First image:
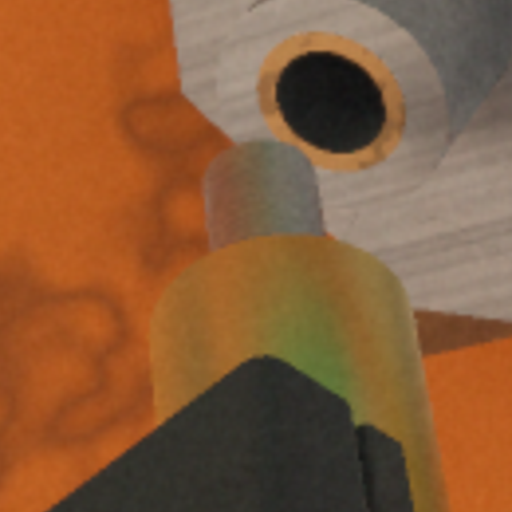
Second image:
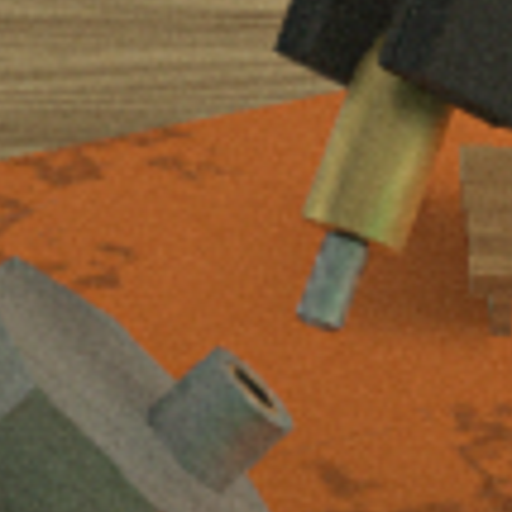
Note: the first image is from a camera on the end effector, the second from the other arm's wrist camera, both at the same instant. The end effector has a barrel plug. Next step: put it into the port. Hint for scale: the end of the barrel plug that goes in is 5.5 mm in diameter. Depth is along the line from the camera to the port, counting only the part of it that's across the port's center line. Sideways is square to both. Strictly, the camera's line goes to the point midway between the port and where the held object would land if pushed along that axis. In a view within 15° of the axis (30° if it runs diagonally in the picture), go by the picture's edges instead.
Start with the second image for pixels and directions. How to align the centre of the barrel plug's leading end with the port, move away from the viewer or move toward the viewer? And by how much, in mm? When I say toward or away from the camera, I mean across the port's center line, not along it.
away, 1.6 mm

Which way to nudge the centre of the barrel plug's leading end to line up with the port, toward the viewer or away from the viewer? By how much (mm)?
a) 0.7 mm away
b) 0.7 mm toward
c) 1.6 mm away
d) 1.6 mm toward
c

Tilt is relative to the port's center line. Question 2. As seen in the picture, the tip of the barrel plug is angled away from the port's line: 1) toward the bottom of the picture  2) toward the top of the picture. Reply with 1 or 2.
1

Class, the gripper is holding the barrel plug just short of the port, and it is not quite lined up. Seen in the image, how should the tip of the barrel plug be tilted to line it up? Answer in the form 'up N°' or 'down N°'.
up 27°
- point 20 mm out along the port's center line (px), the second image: [383, 267]
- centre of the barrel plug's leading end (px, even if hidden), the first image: [257, 170]
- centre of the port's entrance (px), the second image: [253, 388]

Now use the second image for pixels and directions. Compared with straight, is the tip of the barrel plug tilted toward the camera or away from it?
The tip is tilted 13° toward the camera.

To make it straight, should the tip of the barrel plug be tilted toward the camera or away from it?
The tip should be tilted 13° away from the camera.
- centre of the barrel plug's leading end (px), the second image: [316, 327]
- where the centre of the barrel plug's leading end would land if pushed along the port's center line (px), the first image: [333, 75]
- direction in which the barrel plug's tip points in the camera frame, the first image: [0.01, -0.65, 0.76]
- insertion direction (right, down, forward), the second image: [-0.73, 0.68, 0.07]
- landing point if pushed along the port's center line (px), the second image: [250, 388]
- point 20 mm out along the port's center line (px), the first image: [174, 302]
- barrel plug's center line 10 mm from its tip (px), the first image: [278, 315]
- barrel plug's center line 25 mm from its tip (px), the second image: [394, 120]
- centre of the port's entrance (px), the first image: [330, 102]

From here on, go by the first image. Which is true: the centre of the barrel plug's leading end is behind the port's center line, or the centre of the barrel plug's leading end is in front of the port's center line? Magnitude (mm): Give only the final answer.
in front, 1.4 mm
